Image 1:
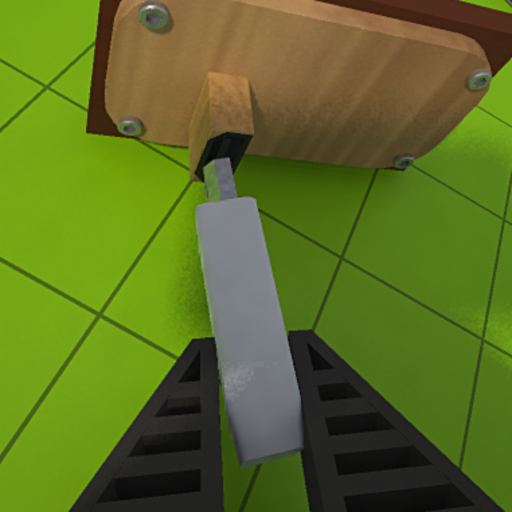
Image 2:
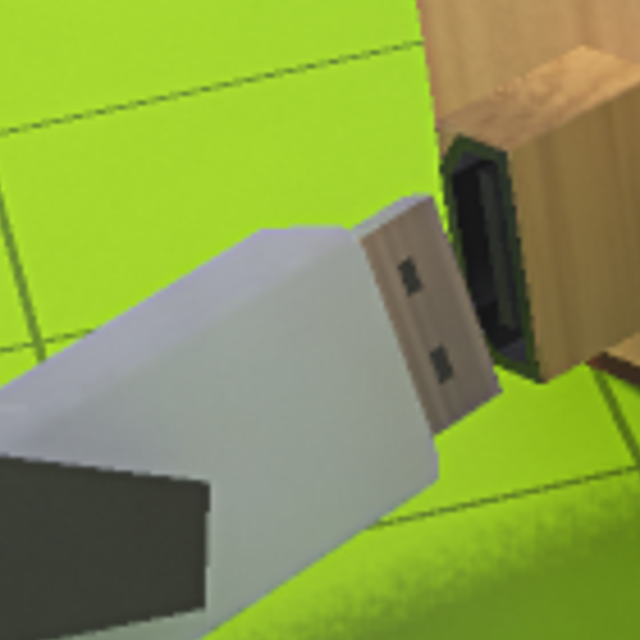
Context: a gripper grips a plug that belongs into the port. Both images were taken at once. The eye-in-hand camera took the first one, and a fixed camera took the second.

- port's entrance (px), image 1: (220, 159)
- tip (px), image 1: (216, 179)
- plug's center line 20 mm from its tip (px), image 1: (236, 281)
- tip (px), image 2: (447, 293)
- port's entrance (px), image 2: (487, 254)
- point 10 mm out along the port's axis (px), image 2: (370, 316)
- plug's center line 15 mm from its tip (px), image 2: (288, 394)
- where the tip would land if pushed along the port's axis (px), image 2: (485, 273)
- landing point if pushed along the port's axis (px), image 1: (215, 163)
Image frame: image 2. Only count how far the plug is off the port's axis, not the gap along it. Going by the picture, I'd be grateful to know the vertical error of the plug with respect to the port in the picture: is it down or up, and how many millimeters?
Down, 1.0 mm
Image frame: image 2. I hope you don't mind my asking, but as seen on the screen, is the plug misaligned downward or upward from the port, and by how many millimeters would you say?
Downward, 1.0 mm
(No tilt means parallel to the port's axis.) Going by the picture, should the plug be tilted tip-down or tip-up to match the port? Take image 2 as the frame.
tip-down
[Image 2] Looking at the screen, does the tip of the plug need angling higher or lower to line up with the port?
Lower
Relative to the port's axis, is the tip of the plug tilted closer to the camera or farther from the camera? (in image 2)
farther
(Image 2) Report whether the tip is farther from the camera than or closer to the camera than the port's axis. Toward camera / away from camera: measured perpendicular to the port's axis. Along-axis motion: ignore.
farther
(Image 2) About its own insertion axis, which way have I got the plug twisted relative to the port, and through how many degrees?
Counterclockwise, through 15.4 degrees.
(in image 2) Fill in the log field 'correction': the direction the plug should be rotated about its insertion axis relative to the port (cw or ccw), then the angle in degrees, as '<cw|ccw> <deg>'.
cw 15.4
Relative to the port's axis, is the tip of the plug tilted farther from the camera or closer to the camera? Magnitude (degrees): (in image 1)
1.9 degrees closer
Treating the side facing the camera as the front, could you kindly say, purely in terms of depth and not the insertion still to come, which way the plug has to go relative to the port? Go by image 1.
Toward the front
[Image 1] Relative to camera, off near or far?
Far
